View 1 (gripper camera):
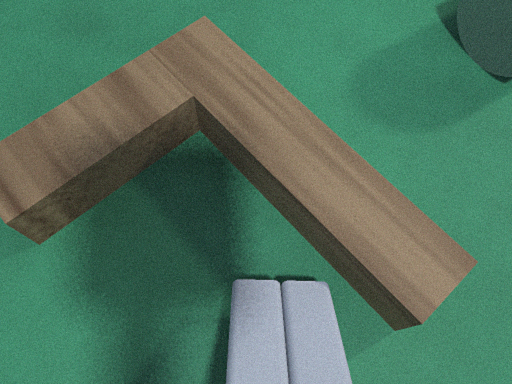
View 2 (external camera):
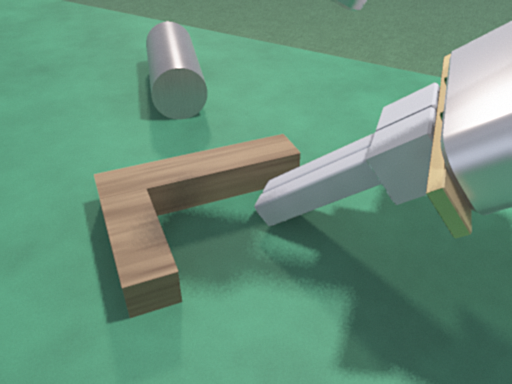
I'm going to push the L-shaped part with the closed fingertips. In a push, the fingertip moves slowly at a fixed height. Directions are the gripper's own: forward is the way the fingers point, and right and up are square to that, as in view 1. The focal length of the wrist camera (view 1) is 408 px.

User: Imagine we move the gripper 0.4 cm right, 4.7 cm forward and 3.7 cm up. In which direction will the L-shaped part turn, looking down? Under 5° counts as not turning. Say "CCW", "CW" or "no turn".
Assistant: CCW

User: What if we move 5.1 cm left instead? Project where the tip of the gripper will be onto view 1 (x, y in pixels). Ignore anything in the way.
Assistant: (95, 295)
